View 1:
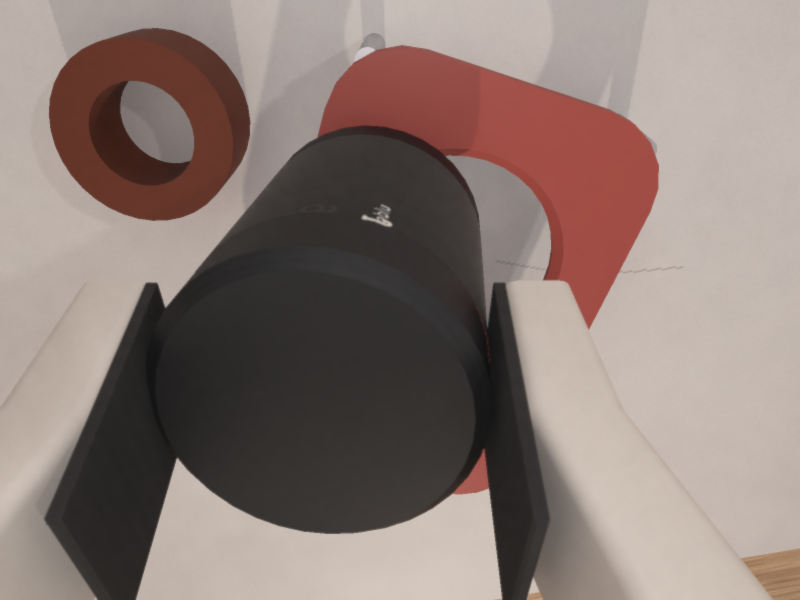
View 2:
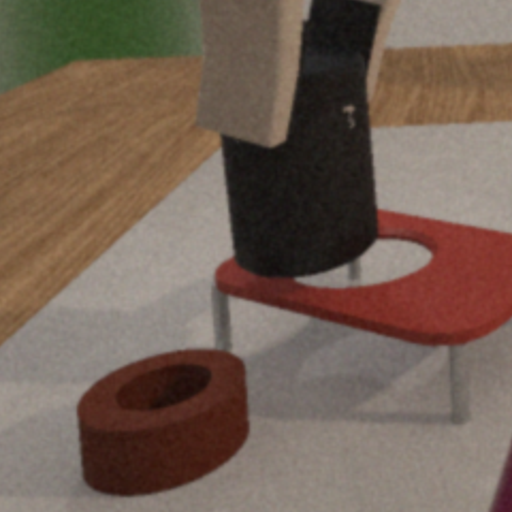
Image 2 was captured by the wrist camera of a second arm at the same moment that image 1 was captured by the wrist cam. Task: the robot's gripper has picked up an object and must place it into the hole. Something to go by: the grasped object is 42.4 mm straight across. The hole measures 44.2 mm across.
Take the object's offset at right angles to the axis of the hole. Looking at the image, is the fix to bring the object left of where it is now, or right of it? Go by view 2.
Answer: The fix is to bring it right.

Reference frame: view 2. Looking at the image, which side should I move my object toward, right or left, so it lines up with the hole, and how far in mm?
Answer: Right, 16.1 mm

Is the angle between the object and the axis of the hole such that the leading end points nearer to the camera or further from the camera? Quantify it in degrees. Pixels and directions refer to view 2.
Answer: further, 3 degrees

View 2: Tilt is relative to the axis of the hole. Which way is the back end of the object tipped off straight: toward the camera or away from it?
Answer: The back end is tipped toward the camera.

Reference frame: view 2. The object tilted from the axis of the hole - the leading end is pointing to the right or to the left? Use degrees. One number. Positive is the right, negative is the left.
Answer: +2

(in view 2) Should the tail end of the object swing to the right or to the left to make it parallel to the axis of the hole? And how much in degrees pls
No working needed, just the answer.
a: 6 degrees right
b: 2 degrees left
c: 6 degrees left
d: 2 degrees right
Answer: d

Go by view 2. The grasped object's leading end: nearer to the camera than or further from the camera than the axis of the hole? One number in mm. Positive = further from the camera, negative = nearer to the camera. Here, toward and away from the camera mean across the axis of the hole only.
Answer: -9.8
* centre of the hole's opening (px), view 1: (450, 258)
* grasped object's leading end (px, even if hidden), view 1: (372, 230)
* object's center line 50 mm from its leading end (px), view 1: (328, 369)
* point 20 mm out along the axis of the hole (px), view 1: (455, 302)
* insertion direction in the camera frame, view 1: [0.03, -0.47, 0.88]
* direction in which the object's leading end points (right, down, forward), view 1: [0.09, -0.46, 0.88]
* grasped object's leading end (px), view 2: (309, 248)
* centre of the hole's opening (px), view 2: (363, 255)
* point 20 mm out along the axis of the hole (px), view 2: (360, 196)
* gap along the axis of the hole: 8.3 mm
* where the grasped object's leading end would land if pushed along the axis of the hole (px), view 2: (310, 274)
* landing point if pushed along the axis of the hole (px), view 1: (374, 215)

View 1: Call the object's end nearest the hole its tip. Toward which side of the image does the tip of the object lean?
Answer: Right

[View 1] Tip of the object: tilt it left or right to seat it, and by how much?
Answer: Left by 3°
